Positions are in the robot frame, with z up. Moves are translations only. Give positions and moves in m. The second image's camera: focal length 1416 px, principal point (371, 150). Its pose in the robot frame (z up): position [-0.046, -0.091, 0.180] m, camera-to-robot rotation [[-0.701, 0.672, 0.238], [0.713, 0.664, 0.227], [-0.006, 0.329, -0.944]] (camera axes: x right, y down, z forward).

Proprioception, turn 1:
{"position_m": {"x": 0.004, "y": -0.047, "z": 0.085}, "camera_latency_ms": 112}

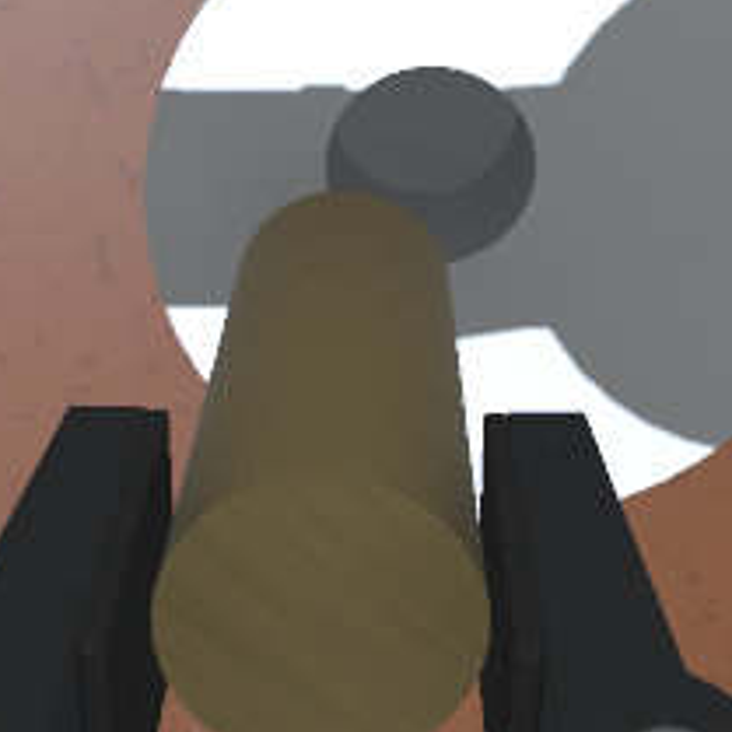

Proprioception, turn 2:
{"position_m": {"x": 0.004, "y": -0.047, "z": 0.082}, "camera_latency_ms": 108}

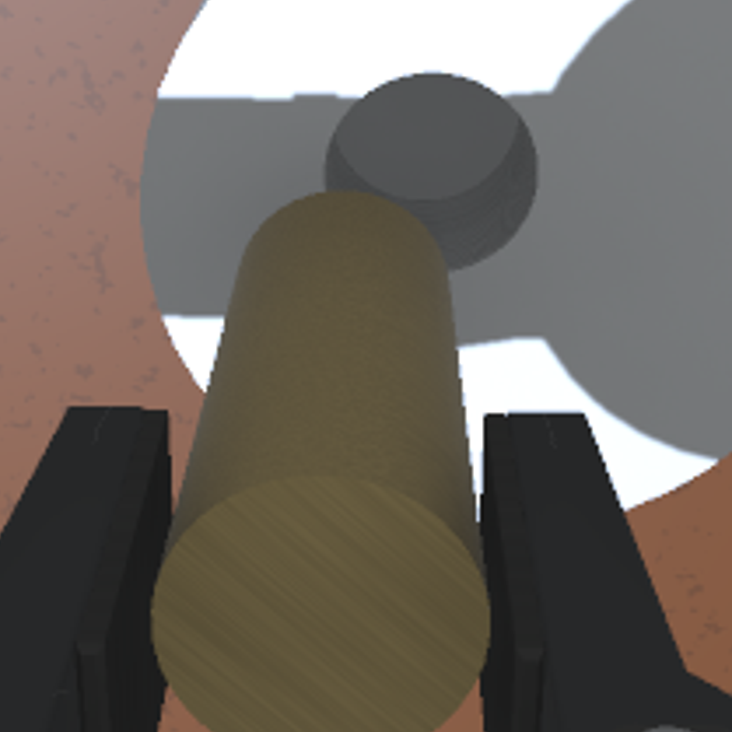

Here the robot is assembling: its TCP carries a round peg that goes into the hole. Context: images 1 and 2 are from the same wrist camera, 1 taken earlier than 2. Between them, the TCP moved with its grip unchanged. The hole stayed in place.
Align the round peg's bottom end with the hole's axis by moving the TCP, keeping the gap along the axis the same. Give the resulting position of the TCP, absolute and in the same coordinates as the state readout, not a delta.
{"x": -0.012, "y": -0.048, "z": 0.082}
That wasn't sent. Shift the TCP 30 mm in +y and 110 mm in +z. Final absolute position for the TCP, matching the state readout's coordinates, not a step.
{"x": 0.004, "y": -0.017, "z": 0.192}
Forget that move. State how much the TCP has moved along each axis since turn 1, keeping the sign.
{"x": 0.000, "y": 0.000, "z": -0.003}
